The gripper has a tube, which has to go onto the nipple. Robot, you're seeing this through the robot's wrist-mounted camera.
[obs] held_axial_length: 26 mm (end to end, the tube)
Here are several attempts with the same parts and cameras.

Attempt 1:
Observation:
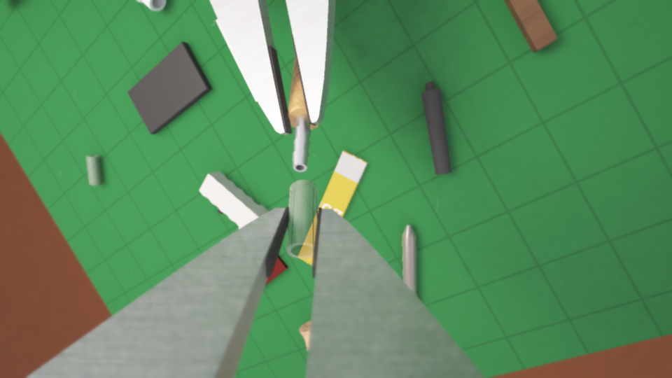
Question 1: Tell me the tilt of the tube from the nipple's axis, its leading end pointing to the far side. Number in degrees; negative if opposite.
+6
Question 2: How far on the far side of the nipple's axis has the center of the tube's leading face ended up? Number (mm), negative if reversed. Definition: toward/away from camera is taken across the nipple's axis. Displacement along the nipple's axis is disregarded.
-0.3
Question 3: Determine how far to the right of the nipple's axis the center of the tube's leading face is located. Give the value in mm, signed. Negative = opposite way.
+2.1

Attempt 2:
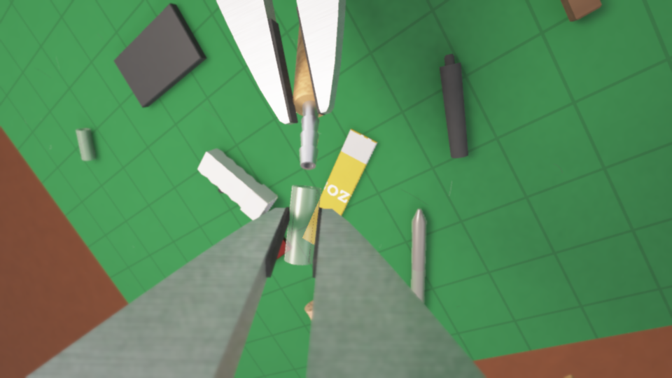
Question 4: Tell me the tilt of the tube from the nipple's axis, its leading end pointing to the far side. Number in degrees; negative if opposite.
-32
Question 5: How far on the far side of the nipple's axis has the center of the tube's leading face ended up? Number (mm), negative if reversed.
+4.2
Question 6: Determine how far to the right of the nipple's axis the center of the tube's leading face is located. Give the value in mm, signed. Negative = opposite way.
0.0

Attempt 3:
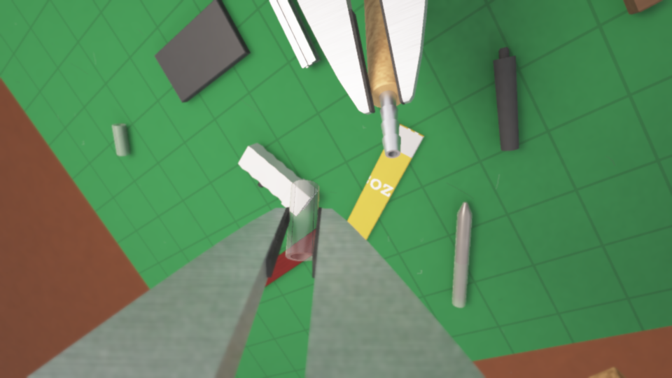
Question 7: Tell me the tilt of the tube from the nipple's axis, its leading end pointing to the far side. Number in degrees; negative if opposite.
0
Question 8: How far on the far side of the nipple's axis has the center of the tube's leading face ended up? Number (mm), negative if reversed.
+8.4
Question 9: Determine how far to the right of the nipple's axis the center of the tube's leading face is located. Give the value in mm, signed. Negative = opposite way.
-31.4
